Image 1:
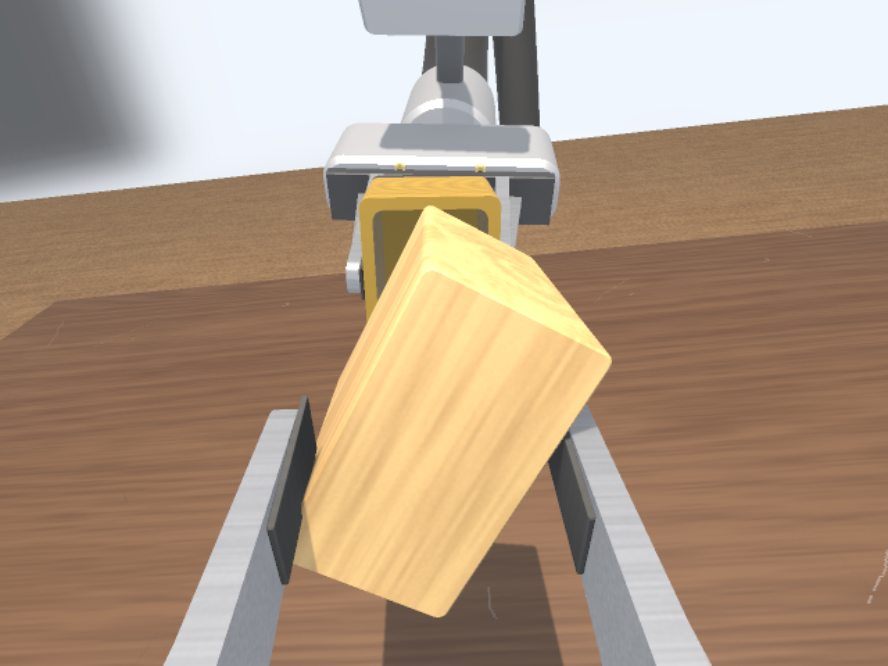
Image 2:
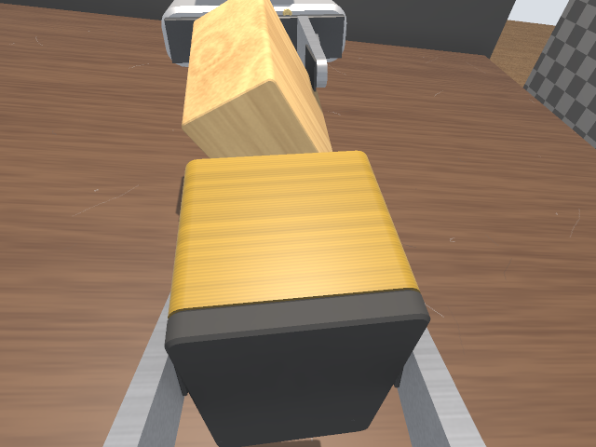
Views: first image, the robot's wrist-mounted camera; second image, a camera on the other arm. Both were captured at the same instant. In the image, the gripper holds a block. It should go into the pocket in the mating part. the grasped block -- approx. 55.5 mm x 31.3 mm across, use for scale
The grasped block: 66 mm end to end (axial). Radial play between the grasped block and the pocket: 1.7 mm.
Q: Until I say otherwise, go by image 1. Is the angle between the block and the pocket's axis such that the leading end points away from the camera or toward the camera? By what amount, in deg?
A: away, 4°
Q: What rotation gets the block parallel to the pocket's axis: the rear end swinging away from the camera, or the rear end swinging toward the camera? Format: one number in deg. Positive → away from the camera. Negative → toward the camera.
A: +4
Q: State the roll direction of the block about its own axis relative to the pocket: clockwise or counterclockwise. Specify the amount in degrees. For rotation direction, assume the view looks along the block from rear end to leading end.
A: clockwise, 28°
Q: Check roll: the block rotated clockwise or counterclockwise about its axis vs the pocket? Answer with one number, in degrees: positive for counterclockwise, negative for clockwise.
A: -28
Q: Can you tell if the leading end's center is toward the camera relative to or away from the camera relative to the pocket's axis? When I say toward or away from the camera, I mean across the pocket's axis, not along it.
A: toward
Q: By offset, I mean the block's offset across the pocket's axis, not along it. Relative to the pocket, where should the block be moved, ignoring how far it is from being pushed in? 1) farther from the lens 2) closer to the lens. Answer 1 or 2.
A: 1
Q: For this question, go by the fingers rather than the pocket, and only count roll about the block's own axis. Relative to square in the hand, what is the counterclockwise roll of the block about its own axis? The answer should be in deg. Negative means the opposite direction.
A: -28
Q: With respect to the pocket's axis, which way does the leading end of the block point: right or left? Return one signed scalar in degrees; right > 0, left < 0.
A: 0
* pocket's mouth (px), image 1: (432, 302)
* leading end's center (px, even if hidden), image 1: (432, 325)
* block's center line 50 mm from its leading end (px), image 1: (434, 416)
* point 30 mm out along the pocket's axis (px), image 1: (433, 342)
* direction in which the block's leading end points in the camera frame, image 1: [-0.03, -0.34, 0.94]
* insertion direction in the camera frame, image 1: [-0.03, -0.41, 0.91]
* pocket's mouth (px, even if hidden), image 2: (280, 247)
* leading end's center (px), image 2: (272, 165)
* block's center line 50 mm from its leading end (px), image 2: (263, 81)
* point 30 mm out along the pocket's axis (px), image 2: (272, 179)
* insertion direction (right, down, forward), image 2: [0.12, 0.74, -0.67]
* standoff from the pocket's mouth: 31 mm
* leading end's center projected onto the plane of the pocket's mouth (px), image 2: (280, 235)
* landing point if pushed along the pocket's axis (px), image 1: (431, 286)
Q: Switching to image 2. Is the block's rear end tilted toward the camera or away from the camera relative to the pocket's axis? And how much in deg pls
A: toward, 4°
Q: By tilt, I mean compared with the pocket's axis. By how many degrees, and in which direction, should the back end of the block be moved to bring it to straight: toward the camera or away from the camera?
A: 4°, away from the camera
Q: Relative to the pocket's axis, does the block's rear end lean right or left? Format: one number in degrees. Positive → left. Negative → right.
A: -1
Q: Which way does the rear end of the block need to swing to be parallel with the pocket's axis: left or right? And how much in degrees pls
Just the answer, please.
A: left, 1°
